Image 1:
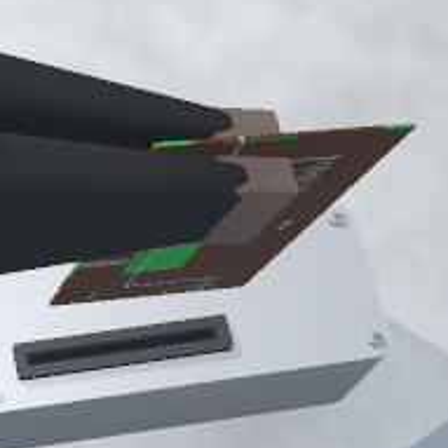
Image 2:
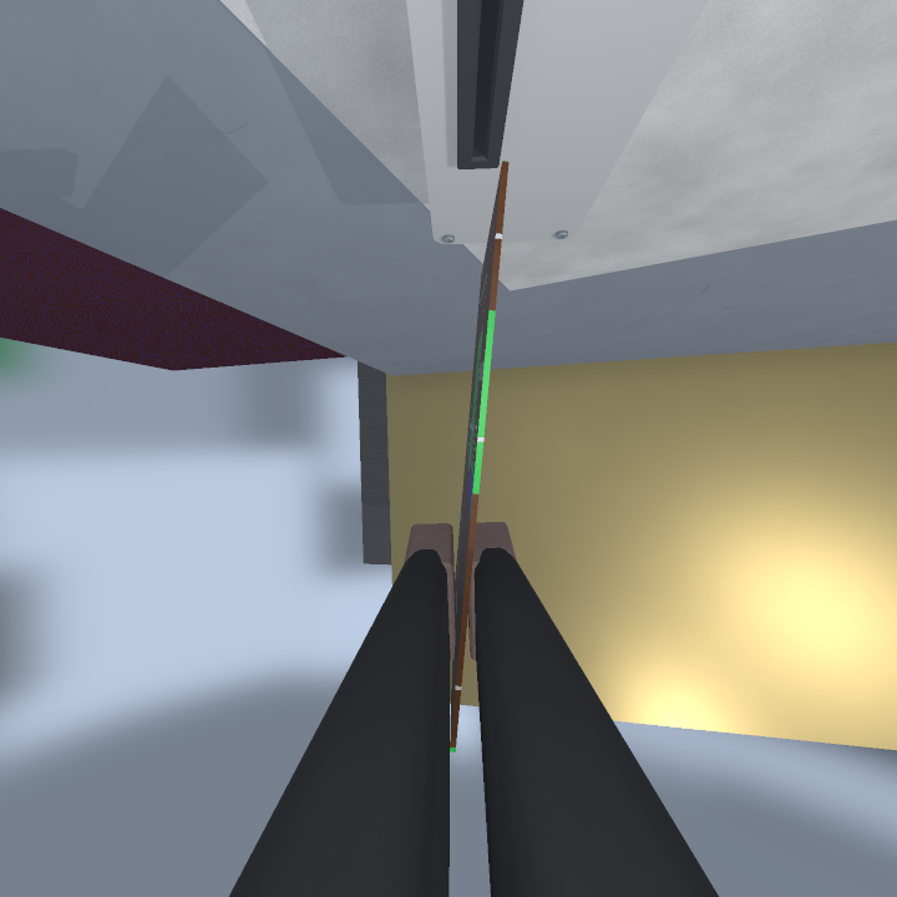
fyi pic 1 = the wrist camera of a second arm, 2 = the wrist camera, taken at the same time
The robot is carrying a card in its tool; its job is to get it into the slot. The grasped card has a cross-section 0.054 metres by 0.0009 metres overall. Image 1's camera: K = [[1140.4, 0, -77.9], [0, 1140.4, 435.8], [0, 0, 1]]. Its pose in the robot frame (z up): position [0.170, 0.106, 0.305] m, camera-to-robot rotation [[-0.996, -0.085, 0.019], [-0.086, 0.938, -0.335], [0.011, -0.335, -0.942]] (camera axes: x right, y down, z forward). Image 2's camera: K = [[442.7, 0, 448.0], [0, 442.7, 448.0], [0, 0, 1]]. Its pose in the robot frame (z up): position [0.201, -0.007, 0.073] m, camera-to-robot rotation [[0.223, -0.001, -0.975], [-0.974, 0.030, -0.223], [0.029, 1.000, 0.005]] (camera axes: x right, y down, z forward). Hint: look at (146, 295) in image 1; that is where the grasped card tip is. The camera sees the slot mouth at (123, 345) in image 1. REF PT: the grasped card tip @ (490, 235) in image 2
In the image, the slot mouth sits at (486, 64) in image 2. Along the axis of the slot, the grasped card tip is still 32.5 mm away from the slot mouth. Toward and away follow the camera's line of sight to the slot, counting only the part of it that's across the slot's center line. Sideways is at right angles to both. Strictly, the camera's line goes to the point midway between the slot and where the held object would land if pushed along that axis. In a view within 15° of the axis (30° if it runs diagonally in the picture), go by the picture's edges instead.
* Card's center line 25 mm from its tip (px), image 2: (479, 366)
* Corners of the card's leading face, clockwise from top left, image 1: (53, 302), (236, 284), (237, 287), (54, 306)
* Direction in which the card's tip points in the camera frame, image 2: [0.08, -0.99, -0.11]
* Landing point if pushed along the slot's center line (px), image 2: (485, 66)
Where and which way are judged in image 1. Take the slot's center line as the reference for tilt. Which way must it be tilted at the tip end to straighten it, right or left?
right
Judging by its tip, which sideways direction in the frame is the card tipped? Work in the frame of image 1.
Left
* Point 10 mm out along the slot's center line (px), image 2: (487, 117)
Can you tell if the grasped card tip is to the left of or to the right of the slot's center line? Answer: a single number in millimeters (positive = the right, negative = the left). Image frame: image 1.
0
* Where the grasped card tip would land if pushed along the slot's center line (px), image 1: (125, 345)
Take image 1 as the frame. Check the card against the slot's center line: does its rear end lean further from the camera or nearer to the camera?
Nearer
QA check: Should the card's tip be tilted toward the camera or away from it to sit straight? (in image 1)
The tip should be tilted 2° toward the camera.
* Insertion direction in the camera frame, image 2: [-0.03, -1.00, -0.01]
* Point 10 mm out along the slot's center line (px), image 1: (129, 331)
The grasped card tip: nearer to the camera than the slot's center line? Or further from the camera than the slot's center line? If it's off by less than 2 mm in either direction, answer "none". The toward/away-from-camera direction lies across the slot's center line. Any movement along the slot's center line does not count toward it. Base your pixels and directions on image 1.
none
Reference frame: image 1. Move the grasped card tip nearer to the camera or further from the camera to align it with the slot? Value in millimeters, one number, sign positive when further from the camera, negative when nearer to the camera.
0
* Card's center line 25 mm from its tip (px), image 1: (179, 258)
